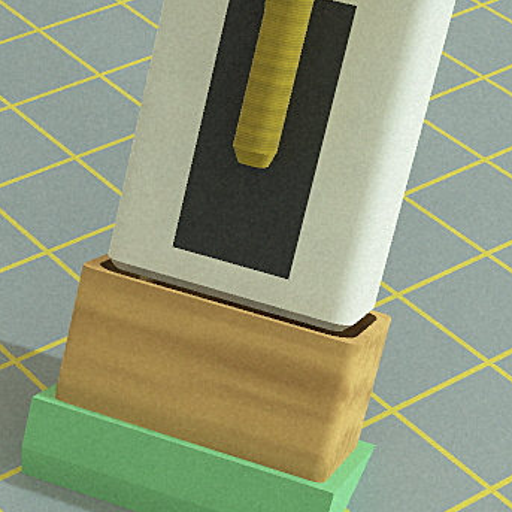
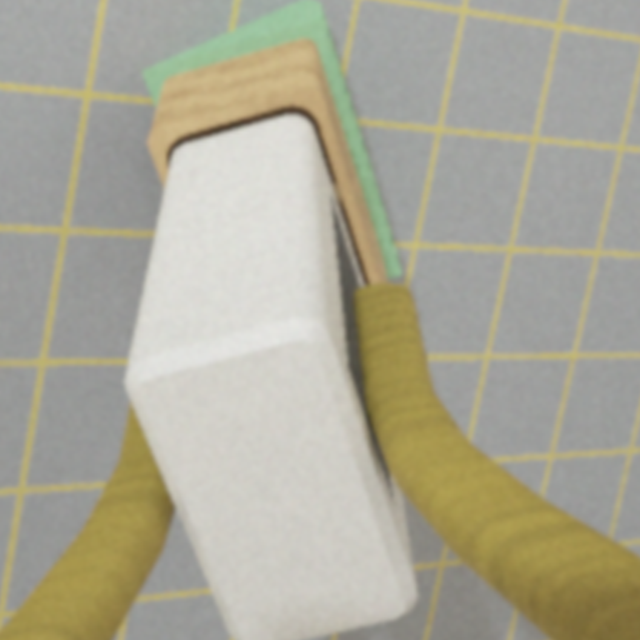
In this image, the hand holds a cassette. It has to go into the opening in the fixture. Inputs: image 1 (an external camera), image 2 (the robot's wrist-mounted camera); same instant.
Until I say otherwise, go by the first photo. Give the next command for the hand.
It's lined up and straight, so slide it straight in.
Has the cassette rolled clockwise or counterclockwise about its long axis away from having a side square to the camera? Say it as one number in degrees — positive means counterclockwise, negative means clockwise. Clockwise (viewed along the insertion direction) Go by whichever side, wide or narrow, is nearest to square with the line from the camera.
-12.9
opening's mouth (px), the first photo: [239, 291]
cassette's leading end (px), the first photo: [239, 289]
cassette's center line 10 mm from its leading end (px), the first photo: [257, 216]
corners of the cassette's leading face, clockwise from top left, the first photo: [112, 266], [149, 251], [364, 312], [339, 332]
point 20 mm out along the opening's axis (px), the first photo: [275, 142]
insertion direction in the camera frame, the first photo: [-0.20, 0.94, 0.28]
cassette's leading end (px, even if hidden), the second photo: [276, 242]
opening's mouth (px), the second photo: [276, 242]
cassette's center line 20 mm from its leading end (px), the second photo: [276, 337]
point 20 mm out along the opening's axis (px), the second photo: [276, 336]
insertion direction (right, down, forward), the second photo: [0.00, -0.33, 0.94]
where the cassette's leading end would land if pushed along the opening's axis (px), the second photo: [276, 242]
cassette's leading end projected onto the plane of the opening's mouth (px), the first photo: [239, 291]
